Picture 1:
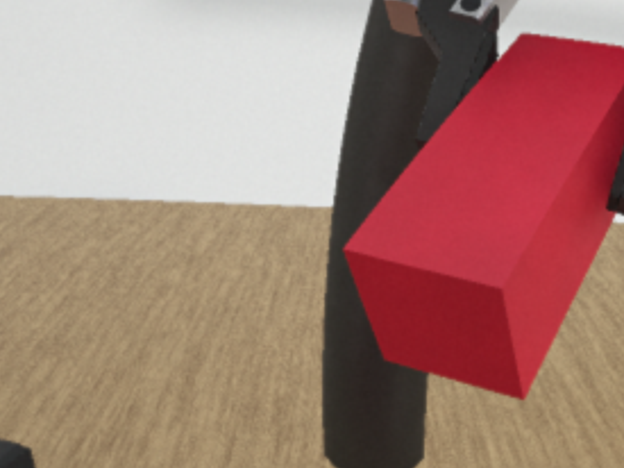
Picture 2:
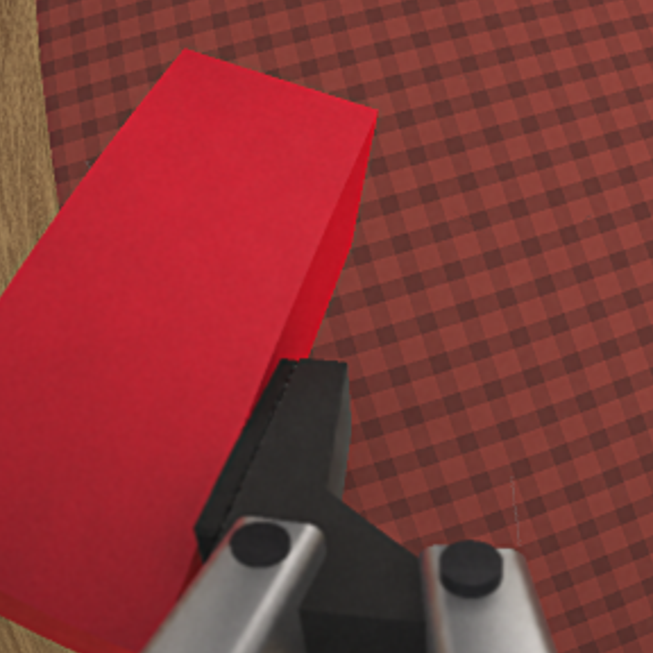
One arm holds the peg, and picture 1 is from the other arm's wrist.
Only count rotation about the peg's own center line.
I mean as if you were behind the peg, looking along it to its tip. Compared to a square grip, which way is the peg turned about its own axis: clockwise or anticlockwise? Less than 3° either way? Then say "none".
clockwise
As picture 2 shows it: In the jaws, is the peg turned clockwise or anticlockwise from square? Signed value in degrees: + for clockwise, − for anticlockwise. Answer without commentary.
14
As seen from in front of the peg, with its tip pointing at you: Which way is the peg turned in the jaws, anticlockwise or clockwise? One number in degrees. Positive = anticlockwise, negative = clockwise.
14
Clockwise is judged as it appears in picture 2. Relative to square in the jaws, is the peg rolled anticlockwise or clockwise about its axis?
clockwise
